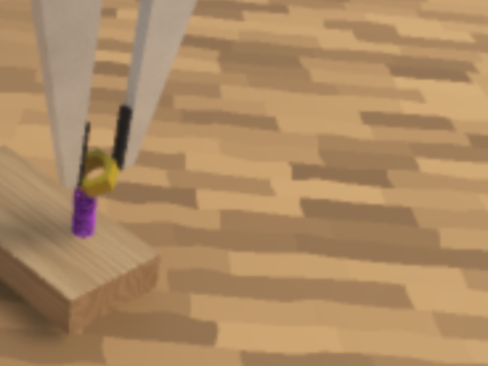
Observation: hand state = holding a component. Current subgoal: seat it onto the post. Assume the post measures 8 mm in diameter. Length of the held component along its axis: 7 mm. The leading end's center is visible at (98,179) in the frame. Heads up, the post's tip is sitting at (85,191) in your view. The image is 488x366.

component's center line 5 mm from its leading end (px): (94,170)
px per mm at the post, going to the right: 3.1
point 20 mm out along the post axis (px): (89,138)
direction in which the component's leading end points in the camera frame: [0.22, 0.47, 0.85]
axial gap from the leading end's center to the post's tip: 3.3 mm
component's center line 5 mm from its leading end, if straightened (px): (99,166)
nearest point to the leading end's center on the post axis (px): (86,182)
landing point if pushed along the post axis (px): (97,187)
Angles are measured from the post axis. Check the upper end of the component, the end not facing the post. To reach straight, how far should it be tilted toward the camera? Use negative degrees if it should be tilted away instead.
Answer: -23°
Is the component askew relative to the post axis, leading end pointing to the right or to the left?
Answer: right
